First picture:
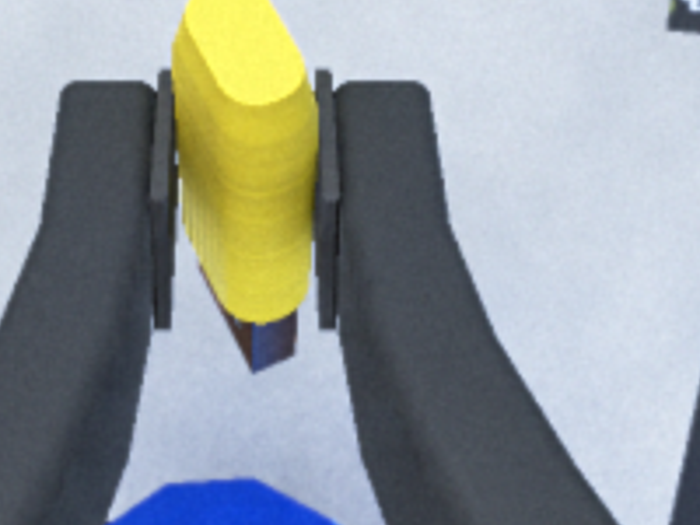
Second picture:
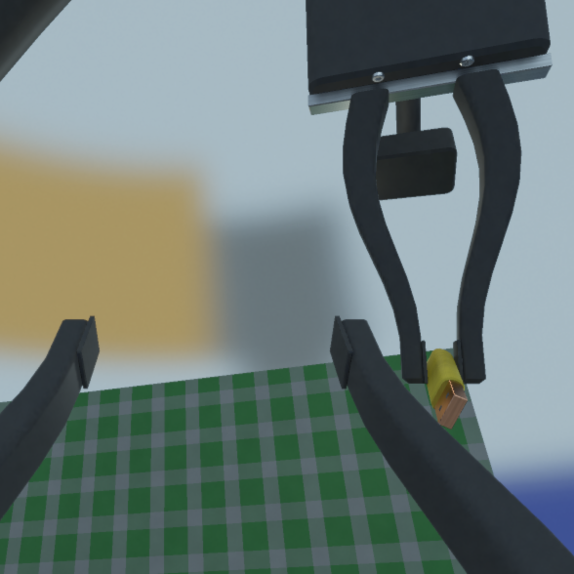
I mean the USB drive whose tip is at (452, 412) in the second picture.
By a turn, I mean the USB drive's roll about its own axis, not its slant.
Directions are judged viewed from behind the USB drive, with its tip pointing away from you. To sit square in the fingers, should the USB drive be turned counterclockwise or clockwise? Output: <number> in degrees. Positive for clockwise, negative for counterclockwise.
+26
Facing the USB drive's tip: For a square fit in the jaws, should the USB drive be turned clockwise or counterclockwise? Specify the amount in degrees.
26° counterclockwise
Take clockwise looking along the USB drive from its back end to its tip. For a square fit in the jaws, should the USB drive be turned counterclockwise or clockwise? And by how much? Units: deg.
26° clockwise
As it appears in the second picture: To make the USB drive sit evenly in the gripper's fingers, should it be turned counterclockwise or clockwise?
counterclockwise
